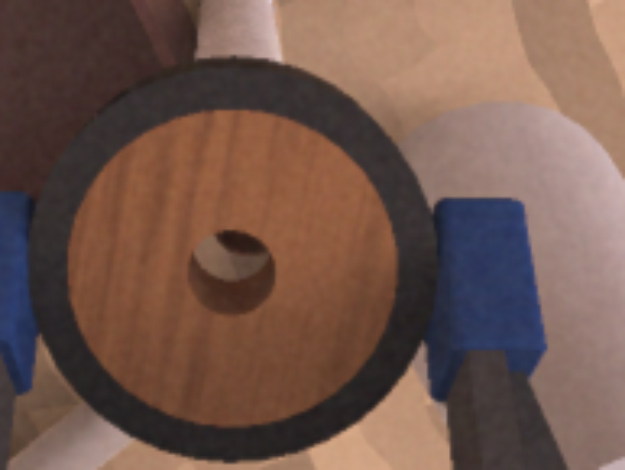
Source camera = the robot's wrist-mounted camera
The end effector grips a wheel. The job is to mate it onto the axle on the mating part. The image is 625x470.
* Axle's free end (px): [248, 227]
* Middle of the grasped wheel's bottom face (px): [232, 241]
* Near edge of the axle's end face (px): [247, 201]
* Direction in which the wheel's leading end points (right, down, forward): [0.03, -0.22, 0.97]
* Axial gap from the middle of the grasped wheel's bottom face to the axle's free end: 4.4 mm
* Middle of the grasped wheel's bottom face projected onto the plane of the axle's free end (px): [231, 226]
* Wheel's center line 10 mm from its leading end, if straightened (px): [233, 279]
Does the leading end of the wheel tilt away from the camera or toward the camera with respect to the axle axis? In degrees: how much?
10° away
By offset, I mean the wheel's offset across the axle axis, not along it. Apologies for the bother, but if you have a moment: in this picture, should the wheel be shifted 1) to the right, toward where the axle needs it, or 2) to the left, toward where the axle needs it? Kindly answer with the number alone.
1
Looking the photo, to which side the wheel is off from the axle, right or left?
Left
